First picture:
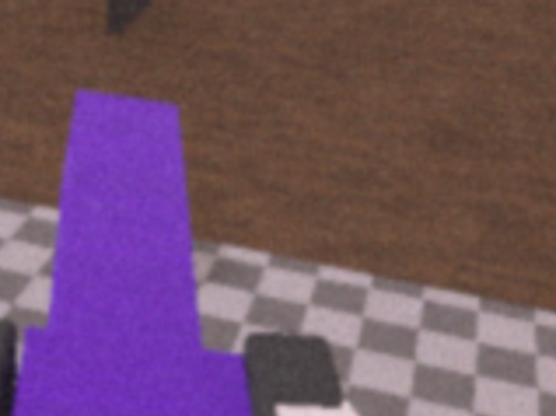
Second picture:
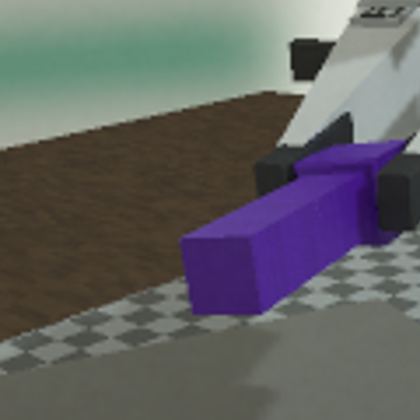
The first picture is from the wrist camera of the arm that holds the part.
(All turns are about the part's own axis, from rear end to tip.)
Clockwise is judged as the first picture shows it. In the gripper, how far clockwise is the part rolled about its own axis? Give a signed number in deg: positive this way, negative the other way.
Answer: 7.5

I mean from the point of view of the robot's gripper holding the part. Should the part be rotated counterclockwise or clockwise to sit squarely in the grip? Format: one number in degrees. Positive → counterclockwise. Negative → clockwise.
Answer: 7.5

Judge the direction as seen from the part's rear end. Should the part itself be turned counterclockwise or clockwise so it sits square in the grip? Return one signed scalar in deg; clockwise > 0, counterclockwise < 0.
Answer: -7.5
